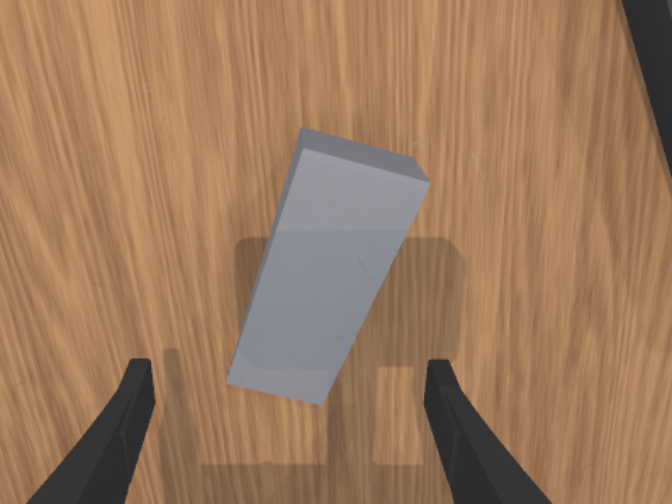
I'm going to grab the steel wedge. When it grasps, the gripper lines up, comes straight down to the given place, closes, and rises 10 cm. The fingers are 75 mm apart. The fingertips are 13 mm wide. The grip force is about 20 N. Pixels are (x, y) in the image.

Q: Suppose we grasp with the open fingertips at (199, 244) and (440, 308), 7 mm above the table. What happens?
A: It's held firmly, and lifts cleanly.
